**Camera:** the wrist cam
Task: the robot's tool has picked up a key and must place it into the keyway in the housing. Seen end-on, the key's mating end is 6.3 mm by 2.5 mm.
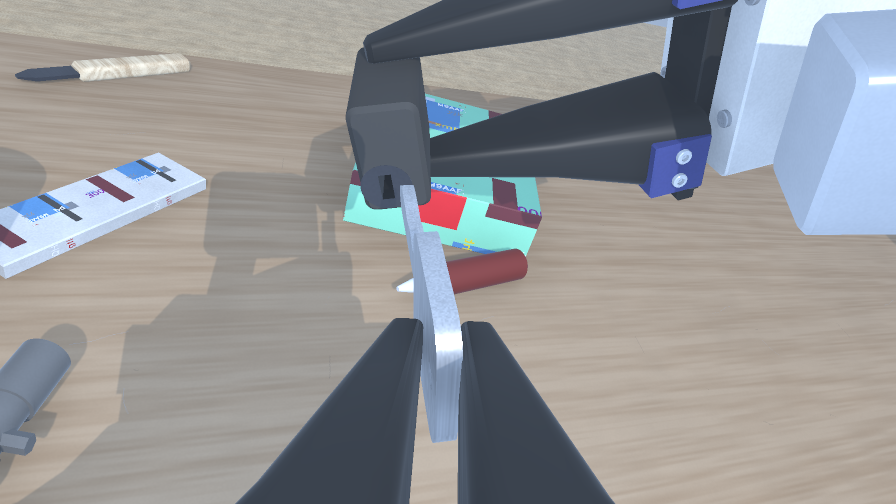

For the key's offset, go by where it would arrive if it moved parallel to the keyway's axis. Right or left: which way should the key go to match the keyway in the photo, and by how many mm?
Left, 4.3 mm
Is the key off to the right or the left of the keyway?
It's off to the right.
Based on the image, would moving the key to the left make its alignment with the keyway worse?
No
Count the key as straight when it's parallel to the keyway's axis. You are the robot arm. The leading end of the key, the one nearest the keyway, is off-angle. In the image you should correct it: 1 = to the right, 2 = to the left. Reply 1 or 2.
1
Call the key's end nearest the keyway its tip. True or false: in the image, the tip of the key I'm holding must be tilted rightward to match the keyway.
True
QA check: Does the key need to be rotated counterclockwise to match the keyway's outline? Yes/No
Yes
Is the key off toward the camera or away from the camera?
toward the camera
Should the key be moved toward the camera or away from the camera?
away from the camera
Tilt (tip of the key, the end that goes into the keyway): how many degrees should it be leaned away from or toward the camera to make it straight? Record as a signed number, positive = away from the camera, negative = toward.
-2°
